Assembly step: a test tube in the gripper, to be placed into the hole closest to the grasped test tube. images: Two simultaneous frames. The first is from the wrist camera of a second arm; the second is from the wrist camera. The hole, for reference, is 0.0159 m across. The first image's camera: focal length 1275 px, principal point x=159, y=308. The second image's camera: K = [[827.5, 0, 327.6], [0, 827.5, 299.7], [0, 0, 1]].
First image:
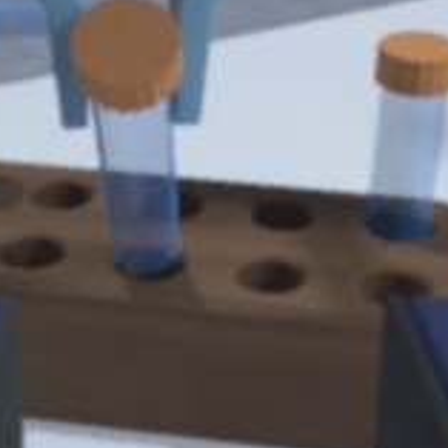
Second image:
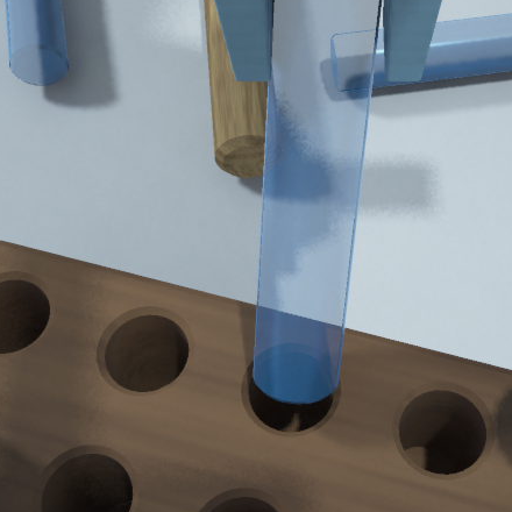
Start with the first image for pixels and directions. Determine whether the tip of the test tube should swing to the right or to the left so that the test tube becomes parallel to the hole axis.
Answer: Left
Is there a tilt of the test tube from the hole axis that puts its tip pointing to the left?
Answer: No
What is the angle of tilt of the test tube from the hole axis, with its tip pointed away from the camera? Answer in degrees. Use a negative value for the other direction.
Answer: 34
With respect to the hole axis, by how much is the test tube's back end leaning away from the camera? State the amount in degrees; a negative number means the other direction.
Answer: -34
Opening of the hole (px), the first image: x=149, y=260
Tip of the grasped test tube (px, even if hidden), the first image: x=145, y=246
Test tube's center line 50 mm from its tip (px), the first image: x=135, y=138
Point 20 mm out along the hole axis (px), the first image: x=149, y=185
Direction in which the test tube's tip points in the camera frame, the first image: [0.03, 0.38, 0.92]
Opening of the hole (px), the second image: x=291, y=388
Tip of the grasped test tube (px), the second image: x=295, y=380
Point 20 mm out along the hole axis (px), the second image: x=286, y=345
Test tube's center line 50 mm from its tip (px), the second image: x=318, y=107
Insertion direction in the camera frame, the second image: [0.00, 0.45, 0.89]
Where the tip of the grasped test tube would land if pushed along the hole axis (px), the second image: x=296, y=388
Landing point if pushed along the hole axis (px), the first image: x=145, y=260
